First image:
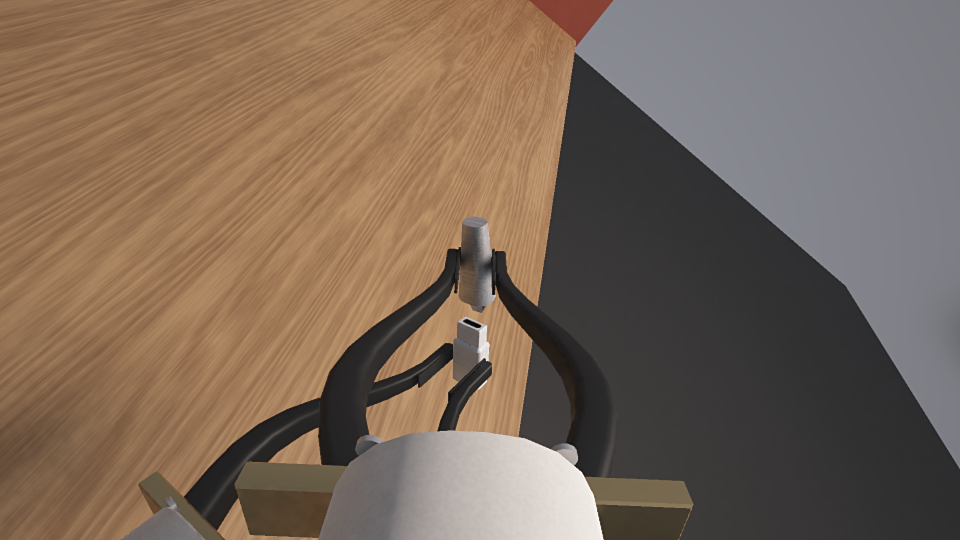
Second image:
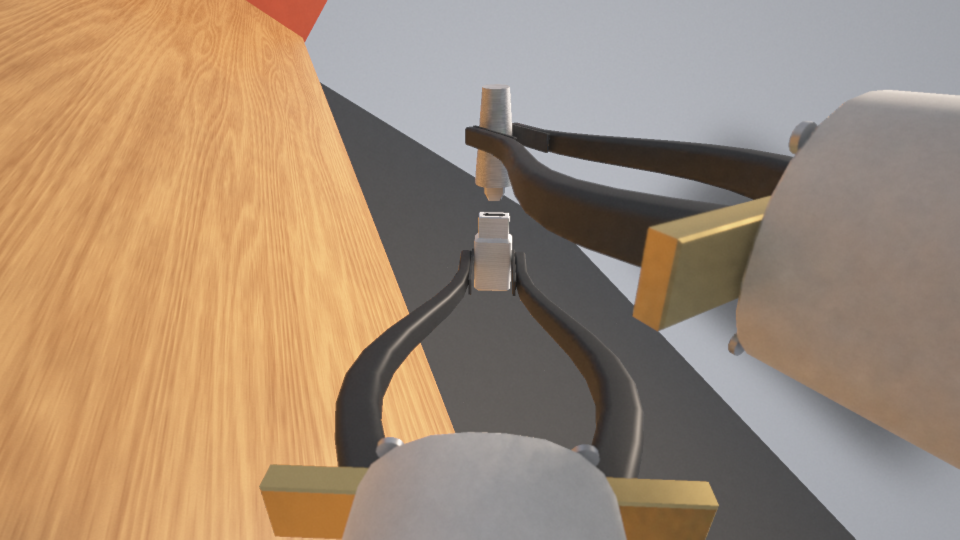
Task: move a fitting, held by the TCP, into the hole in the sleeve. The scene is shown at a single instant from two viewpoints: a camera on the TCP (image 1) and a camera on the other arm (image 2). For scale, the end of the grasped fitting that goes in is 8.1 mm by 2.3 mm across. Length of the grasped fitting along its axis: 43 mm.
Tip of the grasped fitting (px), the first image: (477, 310)
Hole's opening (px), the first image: (472, 323)
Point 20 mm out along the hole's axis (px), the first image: (474, 283)
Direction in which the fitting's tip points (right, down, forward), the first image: [0.02, 0.84, 0.54]
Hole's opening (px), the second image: (494, 214)
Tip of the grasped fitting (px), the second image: (494, 200)
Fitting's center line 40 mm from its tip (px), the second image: (495, 94)
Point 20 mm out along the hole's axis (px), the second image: (495, 164)
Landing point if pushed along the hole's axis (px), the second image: (494, 211)
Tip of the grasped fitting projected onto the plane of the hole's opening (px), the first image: (476, 319)

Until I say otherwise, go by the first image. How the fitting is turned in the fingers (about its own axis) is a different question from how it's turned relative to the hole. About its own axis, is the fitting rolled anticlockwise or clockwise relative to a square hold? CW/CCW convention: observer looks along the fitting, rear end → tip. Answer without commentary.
Clockwise

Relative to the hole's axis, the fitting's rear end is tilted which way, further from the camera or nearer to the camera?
Nearer

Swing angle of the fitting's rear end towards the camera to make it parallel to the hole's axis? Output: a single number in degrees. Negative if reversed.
-4.0

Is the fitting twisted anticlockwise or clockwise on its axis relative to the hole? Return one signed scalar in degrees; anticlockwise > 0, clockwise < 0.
4.2

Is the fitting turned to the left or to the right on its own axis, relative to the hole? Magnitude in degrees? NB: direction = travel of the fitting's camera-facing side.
Right, 4.2°

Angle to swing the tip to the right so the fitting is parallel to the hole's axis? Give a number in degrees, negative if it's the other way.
-3.7

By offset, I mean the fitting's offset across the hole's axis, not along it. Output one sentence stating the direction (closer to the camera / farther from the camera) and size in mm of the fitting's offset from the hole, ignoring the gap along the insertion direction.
The fitting is 3 mm farther from the camera.

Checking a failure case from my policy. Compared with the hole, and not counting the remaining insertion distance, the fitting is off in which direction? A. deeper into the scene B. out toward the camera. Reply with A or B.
A
